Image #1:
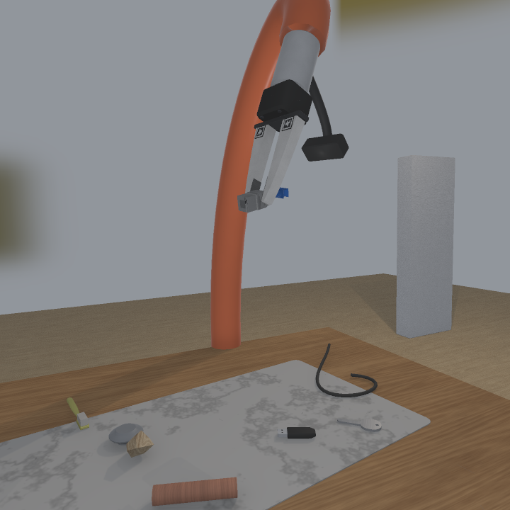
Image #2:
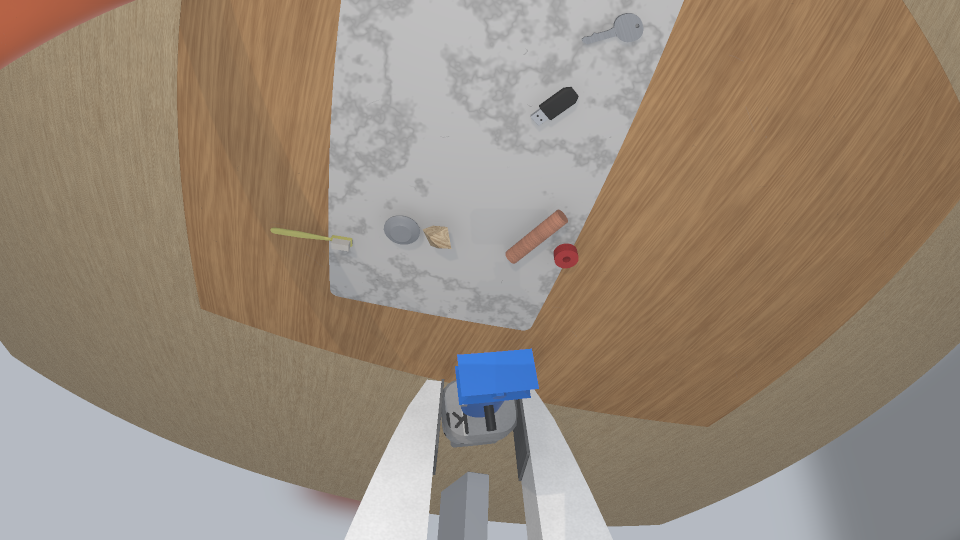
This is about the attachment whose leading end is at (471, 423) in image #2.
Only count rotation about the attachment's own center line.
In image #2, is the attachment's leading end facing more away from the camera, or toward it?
away
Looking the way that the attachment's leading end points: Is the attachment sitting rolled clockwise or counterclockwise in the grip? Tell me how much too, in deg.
counterclockwise, 10.7 deg
